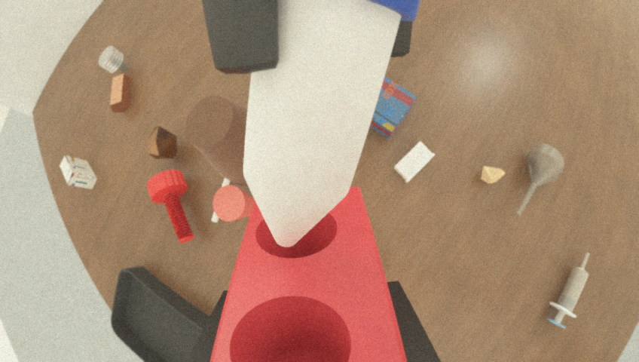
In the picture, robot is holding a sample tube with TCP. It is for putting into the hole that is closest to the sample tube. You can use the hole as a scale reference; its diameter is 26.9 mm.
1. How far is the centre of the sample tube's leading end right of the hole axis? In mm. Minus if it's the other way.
-3.7

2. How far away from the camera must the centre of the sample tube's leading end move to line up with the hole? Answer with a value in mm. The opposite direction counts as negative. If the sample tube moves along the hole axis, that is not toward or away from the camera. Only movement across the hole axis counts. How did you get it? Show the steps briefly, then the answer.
Tip at [285, 238], hole at [296, 228]
Gap along the axis ≈ 2.8 mm
Pushed straight in, it lands at [287, 245]
Its miss has a component of 15.0 px closer to the camera
Scale that way ≈ 2.05 px/mm
Offset = 15.0 / 2.05 = 7.3 mm
Answer: 7.3

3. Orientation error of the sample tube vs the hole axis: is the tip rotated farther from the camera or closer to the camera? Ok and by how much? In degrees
Farther, 8°

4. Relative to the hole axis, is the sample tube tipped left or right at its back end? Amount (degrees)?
Right, 14°
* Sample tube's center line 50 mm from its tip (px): [319, 62]
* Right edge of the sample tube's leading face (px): [296, 238]
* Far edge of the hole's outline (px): [291, 206]
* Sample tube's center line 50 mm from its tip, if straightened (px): [258, 58]
